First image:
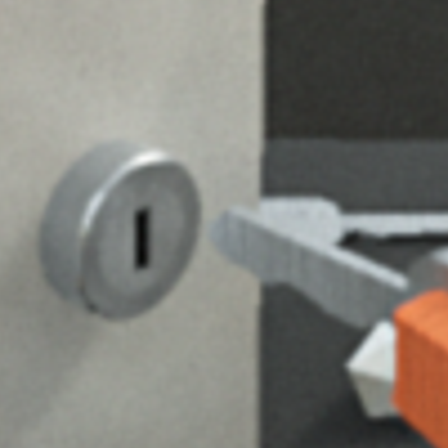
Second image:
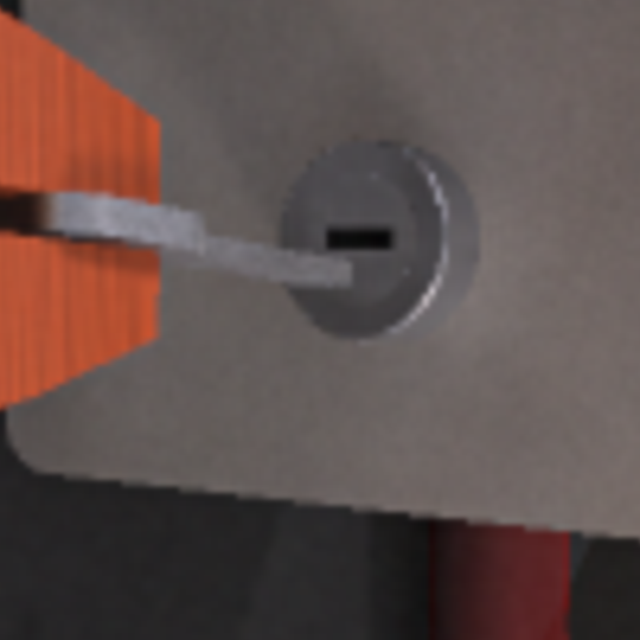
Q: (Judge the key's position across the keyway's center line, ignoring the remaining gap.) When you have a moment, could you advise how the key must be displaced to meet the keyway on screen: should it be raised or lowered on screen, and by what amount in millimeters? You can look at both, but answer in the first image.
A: Lowered, 4.6 mm
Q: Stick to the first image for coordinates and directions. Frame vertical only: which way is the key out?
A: Toward the top
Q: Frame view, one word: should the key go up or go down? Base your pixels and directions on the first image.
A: down
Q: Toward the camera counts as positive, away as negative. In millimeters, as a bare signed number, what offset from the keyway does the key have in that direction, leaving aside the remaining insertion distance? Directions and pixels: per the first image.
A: -2.0
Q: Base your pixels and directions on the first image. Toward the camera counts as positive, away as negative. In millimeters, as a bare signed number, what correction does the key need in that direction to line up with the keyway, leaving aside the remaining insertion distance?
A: 2.0
